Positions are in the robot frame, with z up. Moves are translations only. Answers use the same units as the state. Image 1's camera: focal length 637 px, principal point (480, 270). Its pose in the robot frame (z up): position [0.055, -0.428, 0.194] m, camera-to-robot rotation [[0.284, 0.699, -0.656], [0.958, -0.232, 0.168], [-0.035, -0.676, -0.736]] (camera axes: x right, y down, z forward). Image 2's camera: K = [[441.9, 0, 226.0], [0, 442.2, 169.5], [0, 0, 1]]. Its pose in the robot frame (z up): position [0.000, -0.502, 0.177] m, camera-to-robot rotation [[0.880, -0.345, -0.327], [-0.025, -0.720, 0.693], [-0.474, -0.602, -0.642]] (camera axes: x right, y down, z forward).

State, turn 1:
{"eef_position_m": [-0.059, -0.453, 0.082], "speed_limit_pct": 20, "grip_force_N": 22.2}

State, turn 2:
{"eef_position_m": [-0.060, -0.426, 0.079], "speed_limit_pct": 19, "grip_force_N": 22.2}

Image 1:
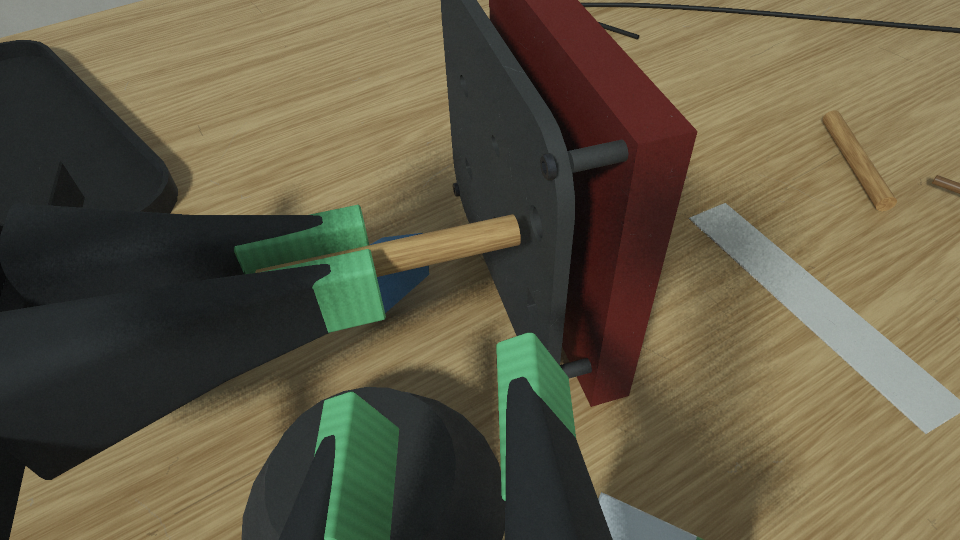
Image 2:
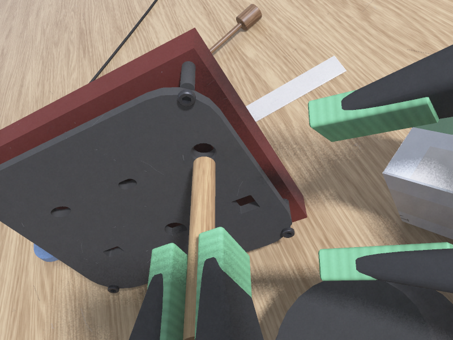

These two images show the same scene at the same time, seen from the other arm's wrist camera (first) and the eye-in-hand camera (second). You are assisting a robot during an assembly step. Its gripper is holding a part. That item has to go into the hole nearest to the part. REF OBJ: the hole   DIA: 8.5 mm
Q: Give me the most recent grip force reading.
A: 22.2 N

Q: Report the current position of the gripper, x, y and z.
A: [-0.060, -0.426, 0.079]

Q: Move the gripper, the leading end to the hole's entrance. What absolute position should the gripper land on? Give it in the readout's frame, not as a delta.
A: [-0.060, -0.420, 0.080]

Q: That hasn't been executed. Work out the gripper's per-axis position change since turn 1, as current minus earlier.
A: [-0.001, 0.027, -0.003]
